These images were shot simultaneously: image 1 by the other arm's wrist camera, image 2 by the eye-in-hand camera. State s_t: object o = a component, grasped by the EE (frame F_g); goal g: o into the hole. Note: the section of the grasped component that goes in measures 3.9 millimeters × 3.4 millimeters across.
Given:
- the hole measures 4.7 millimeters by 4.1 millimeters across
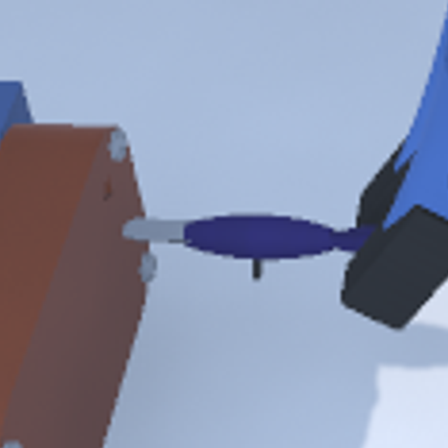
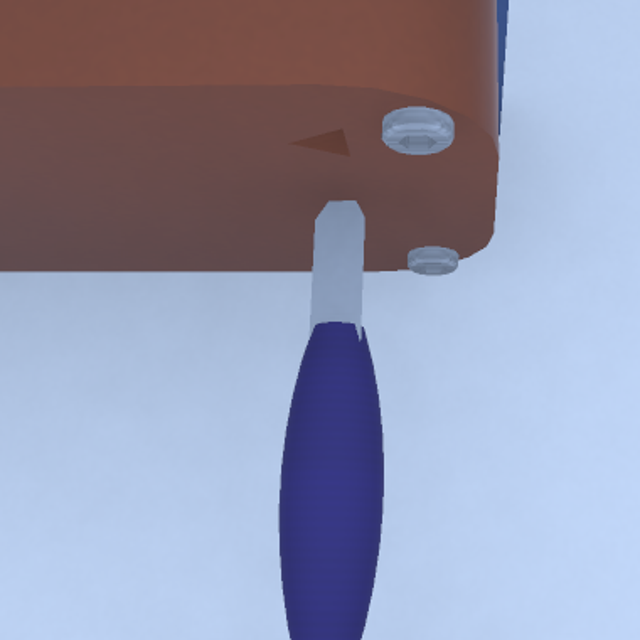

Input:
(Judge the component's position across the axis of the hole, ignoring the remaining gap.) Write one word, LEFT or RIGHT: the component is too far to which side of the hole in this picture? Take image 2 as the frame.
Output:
RIGHT
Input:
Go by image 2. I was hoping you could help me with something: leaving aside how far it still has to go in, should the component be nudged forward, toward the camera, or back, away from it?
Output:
forward
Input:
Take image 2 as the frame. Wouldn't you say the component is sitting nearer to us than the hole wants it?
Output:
No
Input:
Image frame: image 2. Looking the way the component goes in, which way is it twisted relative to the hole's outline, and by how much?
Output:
Clockwise, 24.3°
